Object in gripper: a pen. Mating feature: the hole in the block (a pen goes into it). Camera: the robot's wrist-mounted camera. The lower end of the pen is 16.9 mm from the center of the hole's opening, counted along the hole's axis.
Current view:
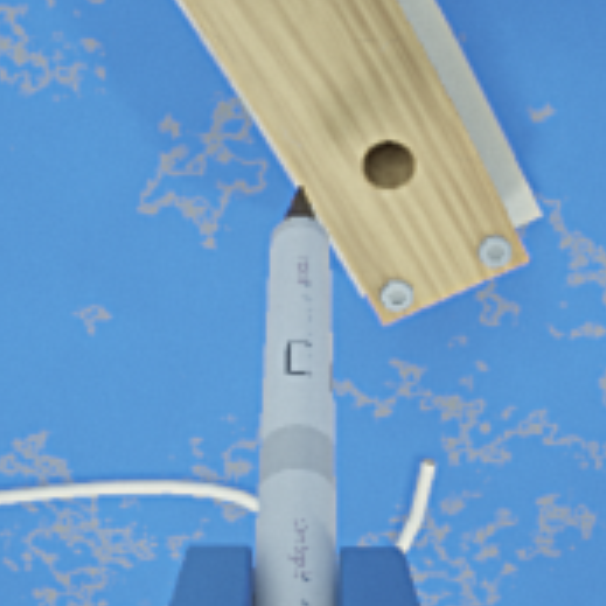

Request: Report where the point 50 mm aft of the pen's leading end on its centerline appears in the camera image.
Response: (298, 366)
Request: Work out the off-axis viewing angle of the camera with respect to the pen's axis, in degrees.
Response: 28 degrees
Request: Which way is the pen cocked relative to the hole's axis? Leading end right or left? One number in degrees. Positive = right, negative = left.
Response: 1
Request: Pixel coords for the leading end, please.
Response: (300, 187)
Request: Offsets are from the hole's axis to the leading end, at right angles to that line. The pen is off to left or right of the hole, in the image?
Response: Left
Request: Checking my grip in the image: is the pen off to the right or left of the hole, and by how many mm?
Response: Left, 15.8 mm
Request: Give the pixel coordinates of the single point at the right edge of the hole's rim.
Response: (415, 163)
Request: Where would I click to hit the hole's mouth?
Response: (388, 165)
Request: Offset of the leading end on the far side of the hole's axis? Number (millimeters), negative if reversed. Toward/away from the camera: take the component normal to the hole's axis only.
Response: -3.4
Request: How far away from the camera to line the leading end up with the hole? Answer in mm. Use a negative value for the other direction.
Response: 3.4
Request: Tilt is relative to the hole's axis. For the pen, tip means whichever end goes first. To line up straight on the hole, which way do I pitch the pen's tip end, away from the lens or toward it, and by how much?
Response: Away from the lens, 9°
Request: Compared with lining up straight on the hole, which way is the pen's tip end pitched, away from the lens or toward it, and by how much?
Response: Toward the lens, 9°
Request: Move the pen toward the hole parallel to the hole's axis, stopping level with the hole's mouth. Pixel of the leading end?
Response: (300, 157)
